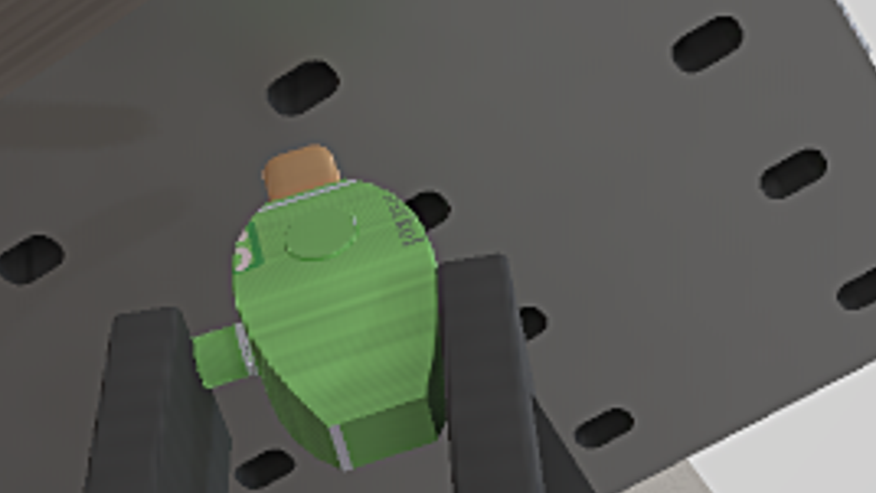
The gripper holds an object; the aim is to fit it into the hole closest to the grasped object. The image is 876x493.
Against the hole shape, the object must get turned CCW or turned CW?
CCW

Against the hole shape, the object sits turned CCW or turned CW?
CW

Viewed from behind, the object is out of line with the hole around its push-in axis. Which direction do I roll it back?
Counterclockwise

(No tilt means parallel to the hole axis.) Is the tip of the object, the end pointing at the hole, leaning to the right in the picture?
No

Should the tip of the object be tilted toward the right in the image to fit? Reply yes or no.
yes

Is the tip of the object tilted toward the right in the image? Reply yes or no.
no

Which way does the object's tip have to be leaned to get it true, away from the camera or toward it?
Toward

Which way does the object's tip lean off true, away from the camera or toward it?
Away

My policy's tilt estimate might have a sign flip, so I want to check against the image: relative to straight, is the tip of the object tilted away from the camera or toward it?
The tip is tilted away from the camera.

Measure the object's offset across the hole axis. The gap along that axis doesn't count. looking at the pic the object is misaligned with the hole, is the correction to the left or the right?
to the right

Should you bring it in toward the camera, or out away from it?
In toward the camera

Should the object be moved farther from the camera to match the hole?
No

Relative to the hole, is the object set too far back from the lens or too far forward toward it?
Too far back from the lens, 5 mm.
